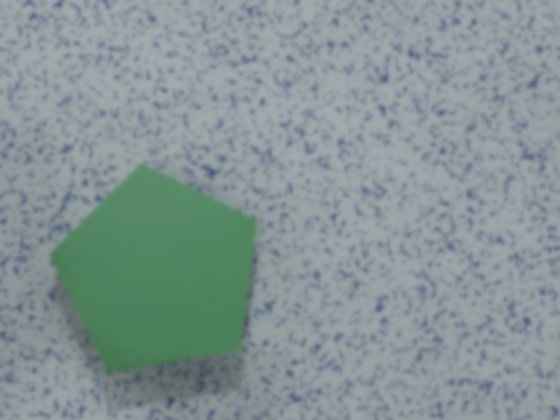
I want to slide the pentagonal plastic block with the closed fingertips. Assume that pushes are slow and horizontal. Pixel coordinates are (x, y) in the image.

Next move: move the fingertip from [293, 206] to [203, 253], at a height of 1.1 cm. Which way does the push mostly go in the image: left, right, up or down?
left

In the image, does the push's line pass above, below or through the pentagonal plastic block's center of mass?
Through it

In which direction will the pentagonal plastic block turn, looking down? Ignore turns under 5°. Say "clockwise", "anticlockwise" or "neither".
neither
